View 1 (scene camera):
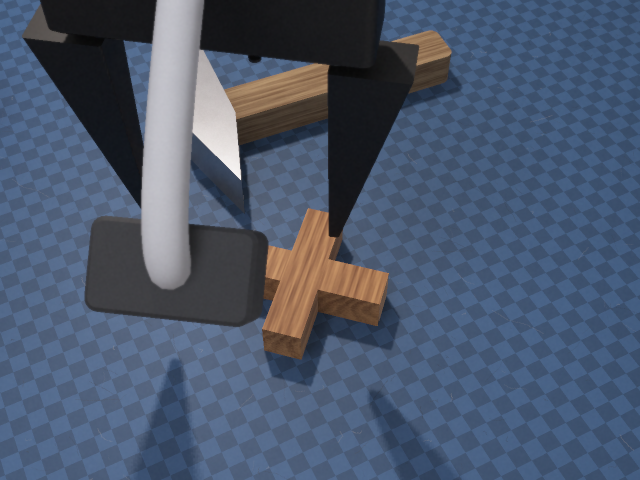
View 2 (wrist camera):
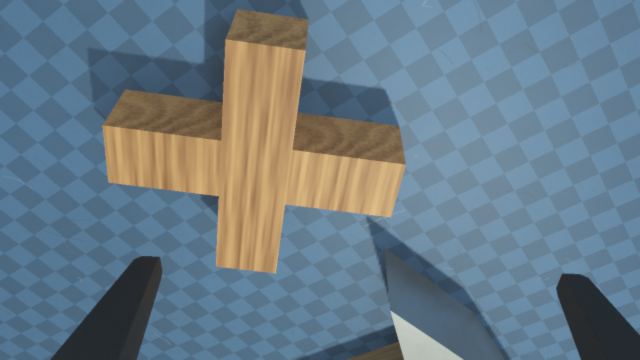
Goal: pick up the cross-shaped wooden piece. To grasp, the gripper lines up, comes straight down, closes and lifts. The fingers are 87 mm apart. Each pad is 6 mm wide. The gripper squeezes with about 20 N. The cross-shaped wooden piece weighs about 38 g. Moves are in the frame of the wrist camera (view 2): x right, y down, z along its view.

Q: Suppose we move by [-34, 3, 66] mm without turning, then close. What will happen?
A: It's held firmly, and lifts cleanly.

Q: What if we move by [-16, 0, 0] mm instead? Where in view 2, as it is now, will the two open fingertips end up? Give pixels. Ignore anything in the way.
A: [89, 264] and [486, 281]

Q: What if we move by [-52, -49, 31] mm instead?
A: [3, 70] and [321, 83]

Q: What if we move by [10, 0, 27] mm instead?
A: [227, 249] and [554, 263]

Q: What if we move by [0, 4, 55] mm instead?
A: [210, 250] and [485, 262]

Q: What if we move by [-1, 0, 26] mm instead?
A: [184, 250] and [513, 263]

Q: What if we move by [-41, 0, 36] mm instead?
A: [53, 245] and [361, 258]
